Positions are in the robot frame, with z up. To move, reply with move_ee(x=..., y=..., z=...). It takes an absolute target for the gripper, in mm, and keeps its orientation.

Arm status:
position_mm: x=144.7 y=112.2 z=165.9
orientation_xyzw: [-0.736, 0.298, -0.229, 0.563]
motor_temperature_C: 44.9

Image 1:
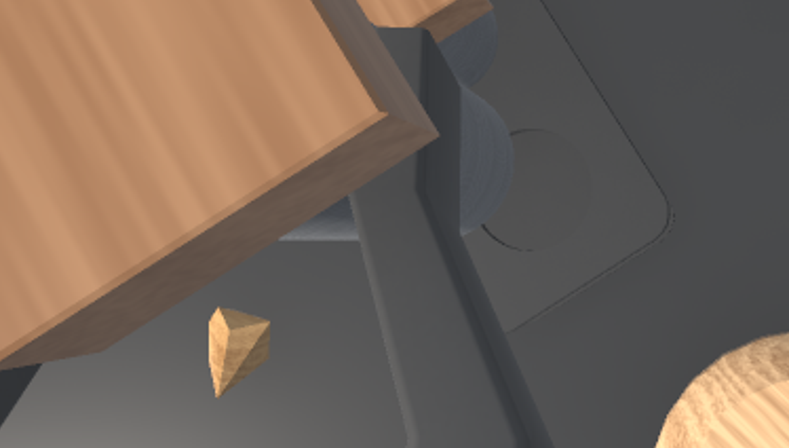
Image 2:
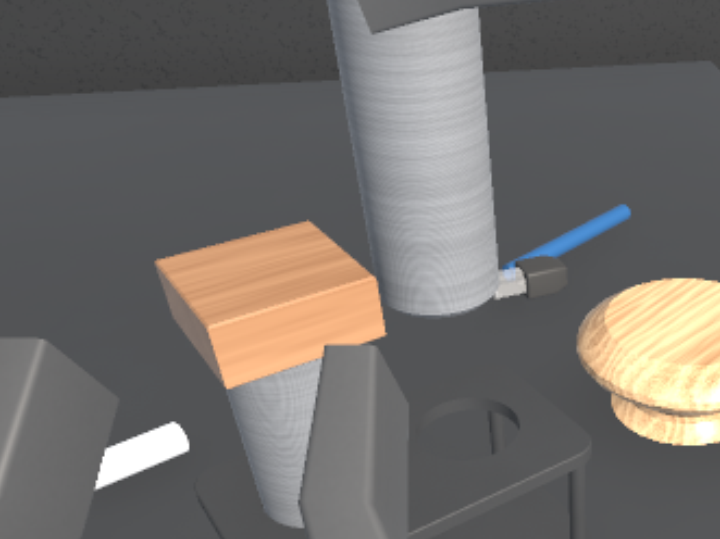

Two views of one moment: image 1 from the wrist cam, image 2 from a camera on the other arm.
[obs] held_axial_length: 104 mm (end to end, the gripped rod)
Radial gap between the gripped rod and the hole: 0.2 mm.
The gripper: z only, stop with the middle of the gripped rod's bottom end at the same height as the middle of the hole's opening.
move_ee(x=144.7, y=112.2, z=116.5)
